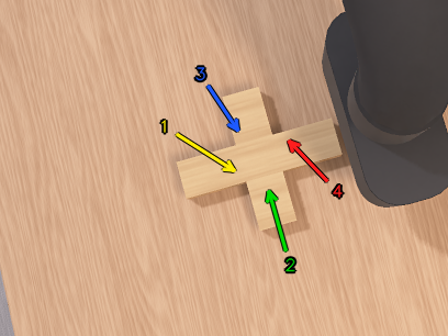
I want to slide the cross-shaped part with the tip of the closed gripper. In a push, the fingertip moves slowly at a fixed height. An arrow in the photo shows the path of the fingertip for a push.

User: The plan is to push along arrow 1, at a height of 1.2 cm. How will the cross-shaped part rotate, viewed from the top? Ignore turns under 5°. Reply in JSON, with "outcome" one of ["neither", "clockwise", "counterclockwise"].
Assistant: {"outcome": "counterclockwise"}
